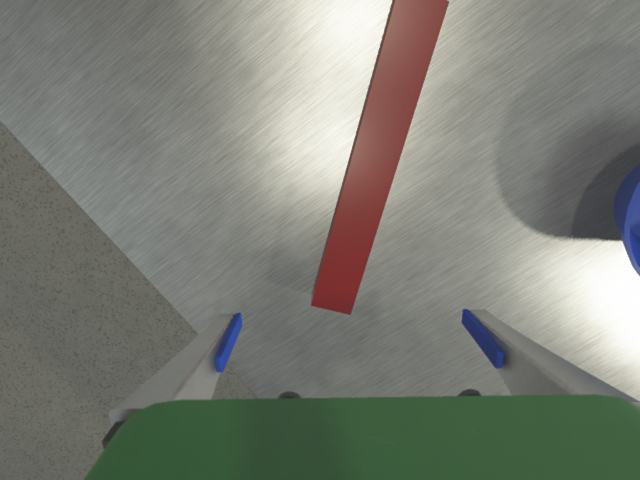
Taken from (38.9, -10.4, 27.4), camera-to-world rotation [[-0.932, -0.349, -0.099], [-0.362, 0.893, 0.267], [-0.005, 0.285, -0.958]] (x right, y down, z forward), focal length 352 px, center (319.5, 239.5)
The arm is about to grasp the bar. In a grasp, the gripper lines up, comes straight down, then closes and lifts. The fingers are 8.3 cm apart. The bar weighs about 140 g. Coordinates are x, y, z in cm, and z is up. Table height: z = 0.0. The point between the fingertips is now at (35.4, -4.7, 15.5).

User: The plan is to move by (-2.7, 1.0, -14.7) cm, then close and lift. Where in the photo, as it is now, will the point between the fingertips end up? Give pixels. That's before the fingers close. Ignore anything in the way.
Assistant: (362, 247)

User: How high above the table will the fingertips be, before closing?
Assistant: 0.8 cm

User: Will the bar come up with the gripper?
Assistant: Yes.
